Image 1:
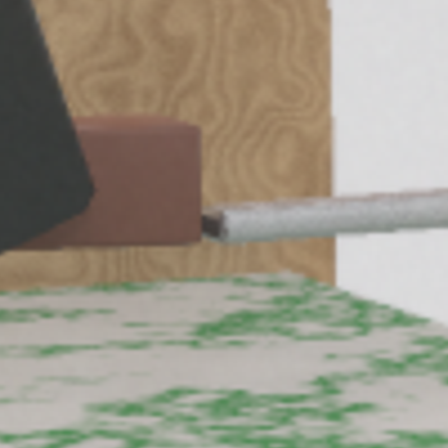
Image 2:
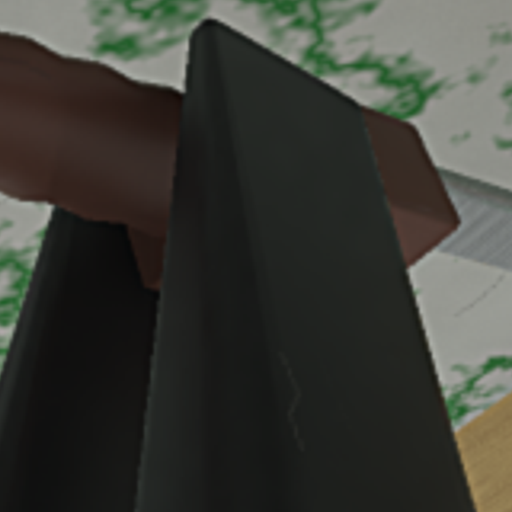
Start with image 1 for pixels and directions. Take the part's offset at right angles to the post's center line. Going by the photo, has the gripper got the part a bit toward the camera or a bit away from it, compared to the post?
A bit toward the camera, 1 mm.
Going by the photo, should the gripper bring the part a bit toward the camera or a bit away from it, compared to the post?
A bit away from the camera, 1 mm.
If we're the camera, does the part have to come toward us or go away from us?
away from us
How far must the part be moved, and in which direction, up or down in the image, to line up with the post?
5 mm down
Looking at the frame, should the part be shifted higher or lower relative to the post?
Lower
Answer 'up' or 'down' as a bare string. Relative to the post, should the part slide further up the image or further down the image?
down
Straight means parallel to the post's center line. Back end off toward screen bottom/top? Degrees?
Toward screen top, 2°
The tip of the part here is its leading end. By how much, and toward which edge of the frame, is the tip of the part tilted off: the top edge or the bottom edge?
2° toward the bottom edge
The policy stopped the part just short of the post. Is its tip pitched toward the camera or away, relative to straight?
Its tip is pitched toward the camera.
